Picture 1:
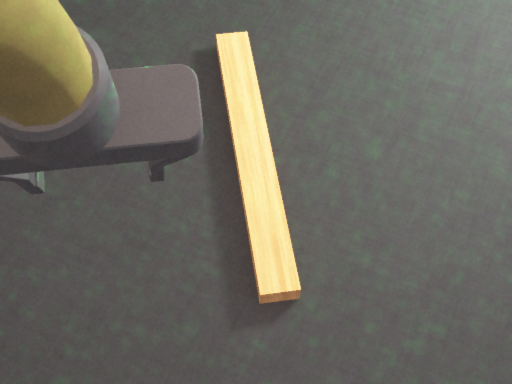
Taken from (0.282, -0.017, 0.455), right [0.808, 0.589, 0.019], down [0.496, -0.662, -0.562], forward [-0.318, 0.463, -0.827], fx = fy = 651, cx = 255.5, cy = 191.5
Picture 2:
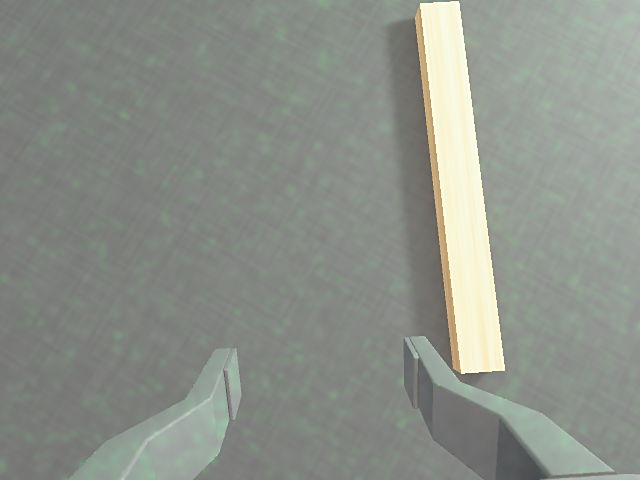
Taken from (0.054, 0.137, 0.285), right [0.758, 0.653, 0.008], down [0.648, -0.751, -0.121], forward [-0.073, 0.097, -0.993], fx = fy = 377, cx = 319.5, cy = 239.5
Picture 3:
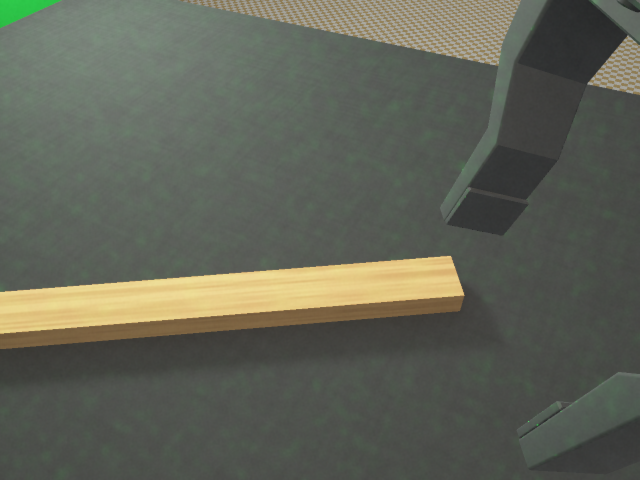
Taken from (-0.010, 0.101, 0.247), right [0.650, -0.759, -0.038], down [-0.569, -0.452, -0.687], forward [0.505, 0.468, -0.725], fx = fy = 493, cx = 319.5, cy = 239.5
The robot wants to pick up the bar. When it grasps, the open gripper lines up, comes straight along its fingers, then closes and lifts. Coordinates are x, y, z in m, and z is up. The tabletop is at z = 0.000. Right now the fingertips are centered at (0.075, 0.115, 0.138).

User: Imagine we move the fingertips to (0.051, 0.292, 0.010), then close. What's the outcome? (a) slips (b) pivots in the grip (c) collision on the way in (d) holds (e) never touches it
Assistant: d

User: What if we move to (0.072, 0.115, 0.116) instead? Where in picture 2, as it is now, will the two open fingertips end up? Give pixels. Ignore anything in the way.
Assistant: (244, 354) and (385, 346)

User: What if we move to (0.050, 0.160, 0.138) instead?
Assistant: (268, 238) and (425, 229)

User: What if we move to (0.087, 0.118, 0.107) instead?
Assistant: (276, 367) and (411, 359)

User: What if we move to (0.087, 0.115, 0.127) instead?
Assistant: (266, 384) and (418, 374)
